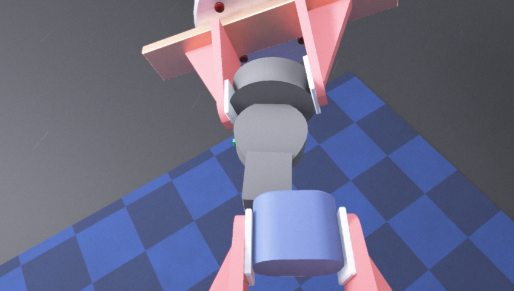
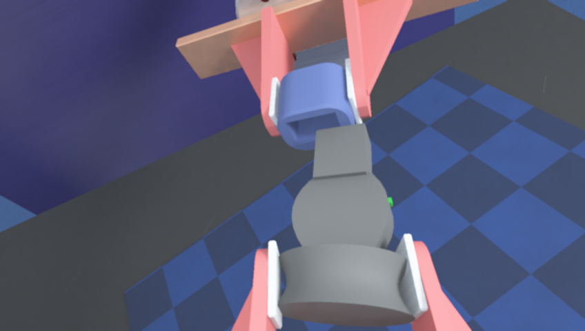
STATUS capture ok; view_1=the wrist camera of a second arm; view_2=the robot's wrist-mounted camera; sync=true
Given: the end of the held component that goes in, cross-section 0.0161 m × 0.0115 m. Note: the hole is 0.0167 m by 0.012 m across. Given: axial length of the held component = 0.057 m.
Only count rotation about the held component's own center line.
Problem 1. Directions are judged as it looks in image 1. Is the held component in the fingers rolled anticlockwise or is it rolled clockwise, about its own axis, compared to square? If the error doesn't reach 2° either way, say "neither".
Clockwise

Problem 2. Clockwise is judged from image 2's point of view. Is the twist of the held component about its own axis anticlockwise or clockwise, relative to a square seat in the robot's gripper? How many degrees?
Anticlockwise, 17°
